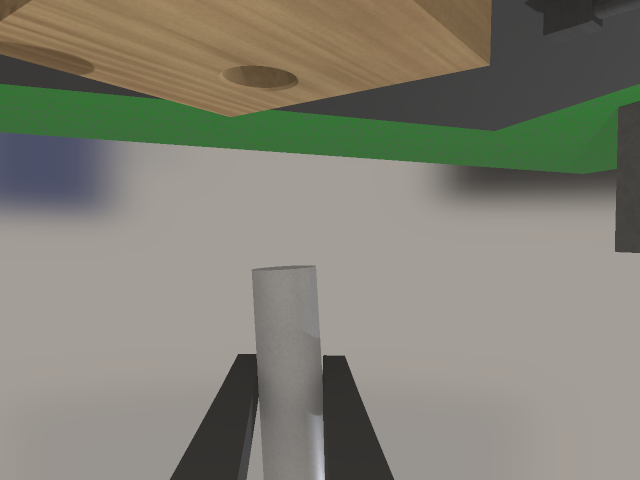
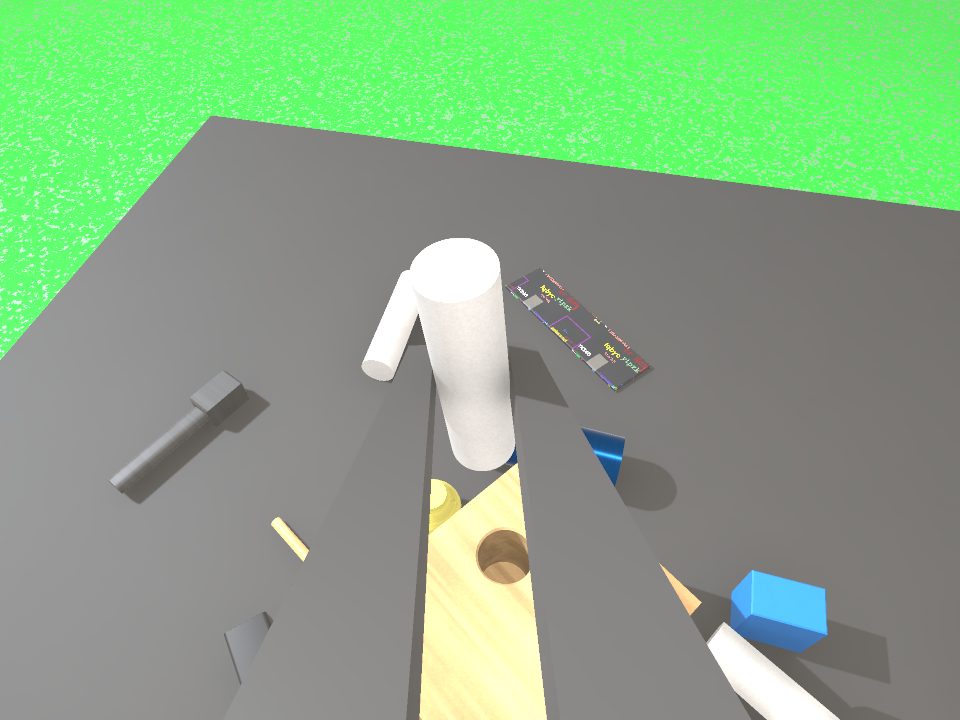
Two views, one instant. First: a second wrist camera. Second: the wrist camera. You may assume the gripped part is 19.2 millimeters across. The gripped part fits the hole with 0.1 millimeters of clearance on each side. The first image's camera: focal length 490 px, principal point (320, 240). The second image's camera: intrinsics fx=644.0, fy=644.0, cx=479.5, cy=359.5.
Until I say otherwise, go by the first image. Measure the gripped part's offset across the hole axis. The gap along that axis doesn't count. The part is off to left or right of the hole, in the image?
Right
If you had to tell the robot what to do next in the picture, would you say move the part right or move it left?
I'd say move it left.
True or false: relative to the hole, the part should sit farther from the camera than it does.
False
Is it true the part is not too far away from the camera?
No
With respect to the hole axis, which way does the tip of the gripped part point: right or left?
left
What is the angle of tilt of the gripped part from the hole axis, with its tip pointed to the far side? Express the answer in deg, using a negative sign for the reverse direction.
1
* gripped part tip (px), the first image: (283, 267)
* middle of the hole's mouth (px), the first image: (259, 79)
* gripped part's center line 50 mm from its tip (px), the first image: (293, 434)
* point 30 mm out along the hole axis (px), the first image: (256, 192)
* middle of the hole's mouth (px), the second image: (505, 555)
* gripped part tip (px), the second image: (483, 442)
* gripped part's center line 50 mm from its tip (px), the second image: (466, 337)
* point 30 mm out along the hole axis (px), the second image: (507, 519)
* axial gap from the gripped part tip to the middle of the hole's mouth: 51.0 mm
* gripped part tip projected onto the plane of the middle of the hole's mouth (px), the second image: (484, 513)
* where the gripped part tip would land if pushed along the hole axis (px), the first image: (287, 97)
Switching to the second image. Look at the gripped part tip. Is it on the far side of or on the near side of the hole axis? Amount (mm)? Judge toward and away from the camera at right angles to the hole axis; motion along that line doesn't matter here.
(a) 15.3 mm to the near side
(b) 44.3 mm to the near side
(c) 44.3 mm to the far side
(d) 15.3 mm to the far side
d
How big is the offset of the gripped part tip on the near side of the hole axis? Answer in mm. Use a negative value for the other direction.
-15.3
